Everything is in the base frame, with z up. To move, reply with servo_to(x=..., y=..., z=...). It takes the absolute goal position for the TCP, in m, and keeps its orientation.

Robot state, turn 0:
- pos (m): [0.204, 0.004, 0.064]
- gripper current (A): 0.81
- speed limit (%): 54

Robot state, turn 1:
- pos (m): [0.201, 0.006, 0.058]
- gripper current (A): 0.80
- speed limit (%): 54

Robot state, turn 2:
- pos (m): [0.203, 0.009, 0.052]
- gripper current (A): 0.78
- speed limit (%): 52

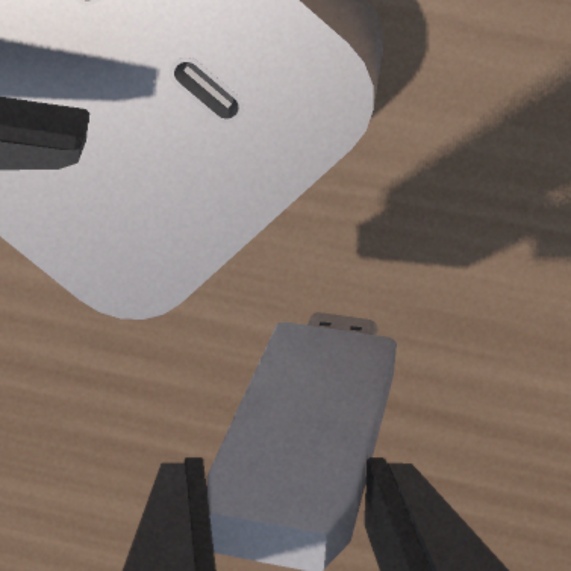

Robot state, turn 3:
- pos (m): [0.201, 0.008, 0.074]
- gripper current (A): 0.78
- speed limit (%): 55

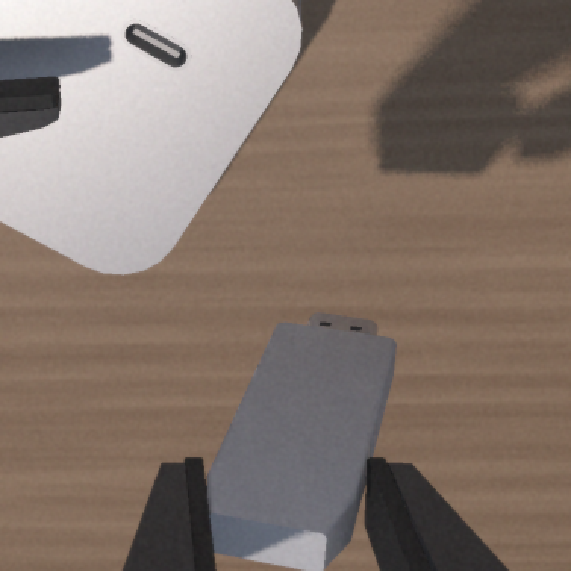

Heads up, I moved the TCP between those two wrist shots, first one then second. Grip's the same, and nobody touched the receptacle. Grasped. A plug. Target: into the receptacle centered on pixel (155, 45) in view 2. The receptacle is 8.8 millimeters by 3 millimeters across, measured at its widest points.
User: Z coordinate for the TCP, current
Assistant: 0.074
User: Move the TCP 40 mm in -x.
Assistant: servo_to(x=0.161, y=0.008, z=0.074)
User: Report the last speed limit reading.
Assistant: 55%
